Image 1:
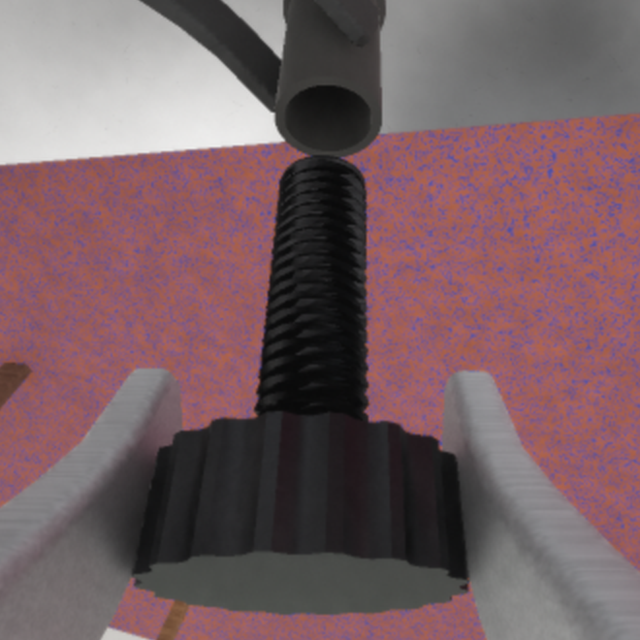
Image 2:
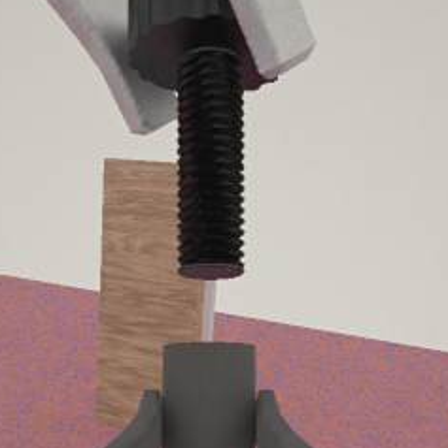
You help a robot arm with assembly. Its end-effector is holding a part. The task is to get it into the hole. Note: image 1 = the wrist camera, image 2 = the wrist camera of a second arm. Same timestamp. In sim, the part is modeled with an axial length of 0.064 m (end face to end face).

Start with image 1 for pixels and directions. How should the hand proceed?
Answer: It's lined up and straight, so slide it straight in.
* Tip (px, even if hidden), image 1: [323, 183]
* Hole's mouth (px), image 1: [328, 120]
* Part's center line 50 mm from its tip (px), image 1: [308, 466]
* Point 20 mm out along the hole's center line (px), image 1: [324, 195]
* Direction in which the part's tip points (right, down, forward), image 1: [0.01, -0.76, 0.64]
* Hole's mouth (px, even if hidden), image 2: [209, 346]
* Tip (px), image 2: [211, 274]
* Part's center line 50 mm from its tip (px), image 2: [210, 62]
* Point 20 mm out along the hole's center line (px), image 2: [209, 260]
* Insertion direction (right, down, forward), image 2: [0.00, 1.00, -0.05]
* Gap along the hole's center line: 16.8 mm
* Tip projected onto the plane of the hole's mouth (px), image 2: [211, 346]
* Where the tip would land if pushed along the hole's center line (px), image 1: [326, 121]
